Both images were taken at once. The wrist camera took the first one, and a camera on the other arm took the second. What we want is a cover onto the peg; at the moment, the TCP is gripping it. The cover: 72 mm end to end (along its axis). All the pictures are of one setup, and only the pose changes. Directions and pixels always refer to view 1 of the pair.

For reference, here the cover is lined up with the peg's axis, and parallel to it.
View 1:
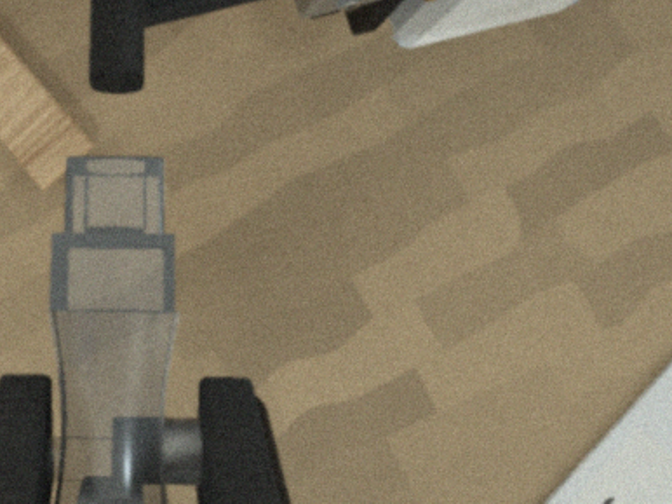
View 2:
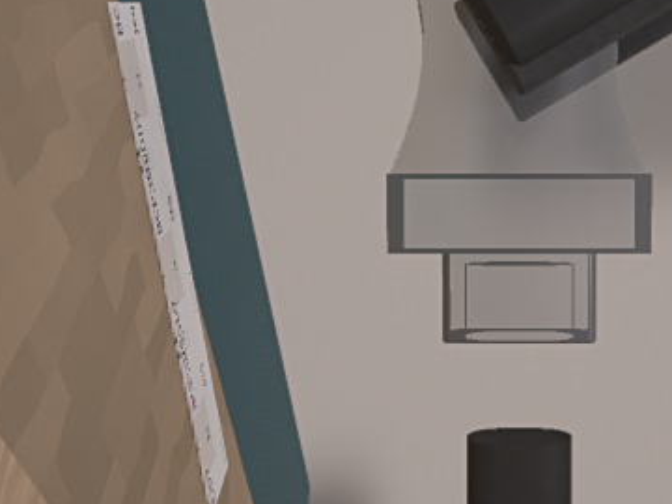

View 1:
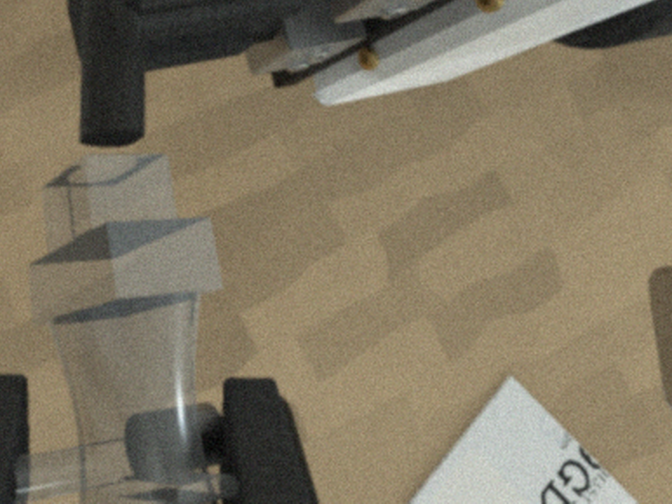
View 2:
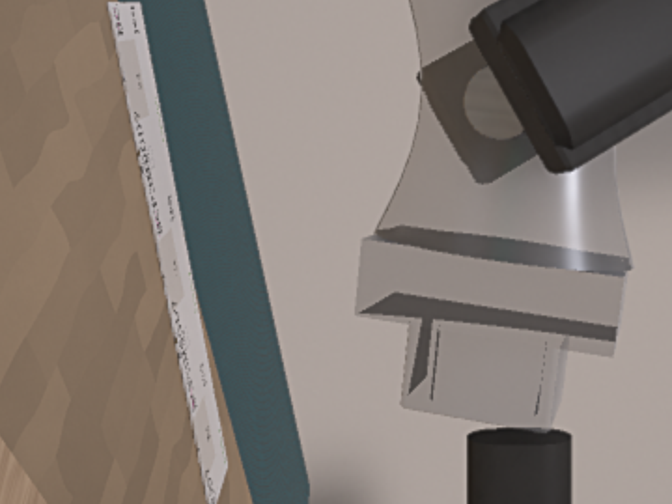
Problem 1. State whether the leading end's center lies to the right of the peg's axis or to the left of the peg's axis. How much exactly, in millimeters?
Left, 1.4 mm

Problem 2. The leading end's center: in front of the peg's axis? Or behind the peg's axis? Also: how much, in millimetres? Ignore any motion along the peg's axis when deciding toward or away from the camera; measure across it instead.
Behind, 4.5 mm
